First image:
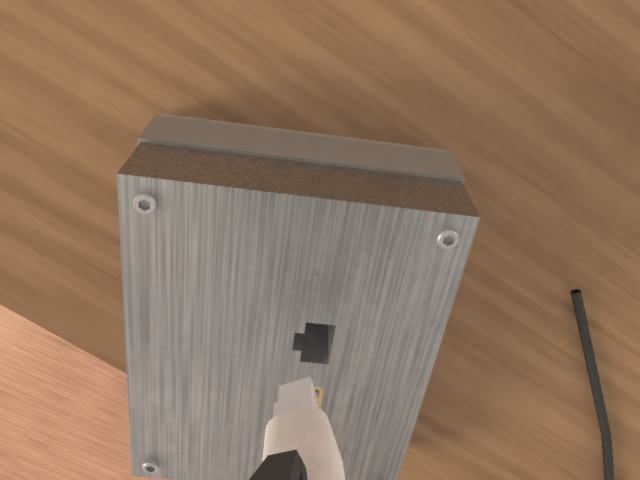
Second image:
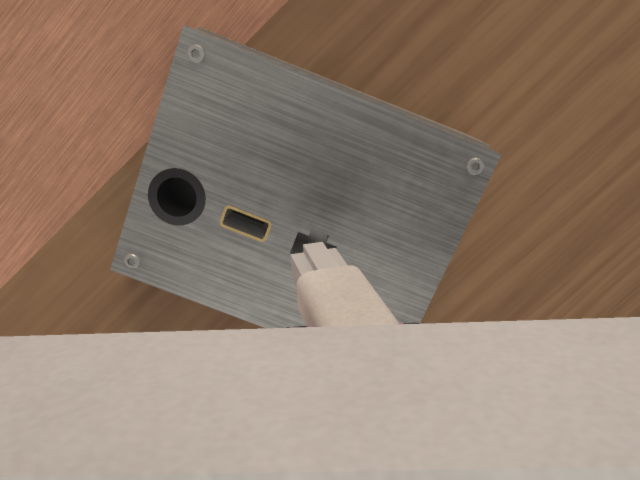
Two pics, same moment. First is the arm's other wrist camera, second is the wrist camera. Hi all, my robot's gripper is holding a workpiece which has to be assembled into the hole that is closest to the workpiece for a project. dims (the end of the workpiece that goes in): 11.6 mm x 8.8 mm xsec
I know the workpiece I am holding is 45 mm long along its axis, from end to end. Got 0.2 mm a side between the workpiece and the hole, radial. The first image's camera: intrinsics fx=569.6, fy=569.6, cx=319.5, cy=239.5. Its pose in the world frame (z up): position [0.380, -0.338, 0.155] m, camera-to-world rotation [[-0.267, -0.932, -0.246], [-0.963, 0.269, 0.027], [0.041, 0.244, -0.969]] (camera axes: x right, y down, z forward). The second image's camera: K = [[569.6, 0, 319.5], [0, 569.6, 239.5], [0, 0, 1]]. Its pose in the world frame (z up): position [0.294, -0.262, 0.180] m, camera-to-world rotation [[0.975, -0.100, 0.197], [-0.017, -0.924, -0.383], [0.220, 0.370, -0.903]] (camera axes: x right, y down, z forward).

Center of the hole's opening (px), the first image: (317, 343)
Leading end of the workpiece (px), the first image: (303, 405)
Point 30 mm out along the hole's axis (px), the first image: (317, 449)
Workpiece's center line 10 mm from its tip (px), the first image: (304, 432)
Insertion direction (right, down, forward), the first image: [0.00, -0.51, 0.86]
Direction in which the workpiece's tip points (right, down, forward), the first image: [-0.04, -0.21, 0.98]
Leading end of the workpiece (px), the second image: (313, 262)
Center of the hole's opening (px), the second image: (313, 249)
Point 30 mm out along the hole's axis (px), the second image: (306, 287)
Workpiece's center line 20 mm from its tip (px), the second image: (335, 299)
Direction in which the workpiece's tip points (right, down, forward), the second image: [-0.25, -0.38, 0.89]
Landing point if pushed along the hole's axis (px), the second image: (317, 240)
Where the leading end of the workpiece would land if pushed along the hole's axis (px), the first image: (305, 342)

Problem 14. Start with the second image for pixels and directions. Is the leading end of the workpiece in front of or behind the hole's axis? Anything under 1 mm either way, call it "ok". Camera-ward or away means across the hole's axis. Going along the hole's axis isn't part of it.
In front

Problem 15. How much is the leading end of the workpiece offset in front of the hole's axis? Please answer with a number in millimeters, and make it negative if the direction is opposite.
2.9

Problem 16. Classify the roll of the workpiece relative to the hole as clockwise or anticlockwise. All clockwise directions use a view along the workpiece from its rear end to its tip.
Anticlockwise

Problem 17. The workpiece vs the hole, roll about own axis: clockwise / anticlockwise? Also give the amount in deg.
Anticlockwise, 24°

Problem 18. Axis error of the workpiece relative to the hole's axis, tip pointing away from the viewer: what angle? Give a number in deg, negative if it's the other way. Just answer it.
-4

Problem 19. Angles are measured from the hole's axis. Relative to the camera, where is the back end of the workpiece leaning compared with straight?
Away from the camera

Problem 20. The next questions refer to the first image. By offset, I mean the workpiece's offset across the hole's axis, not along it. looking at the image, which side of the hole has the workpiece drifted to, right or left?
left

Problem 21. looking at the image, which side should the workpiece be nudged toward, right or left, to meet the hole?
right

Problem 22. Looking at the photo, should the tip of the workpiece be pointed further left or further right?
It should be pointed further right.

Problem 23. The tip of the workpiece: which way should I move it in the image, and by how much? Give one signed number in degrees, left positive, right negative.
-2°
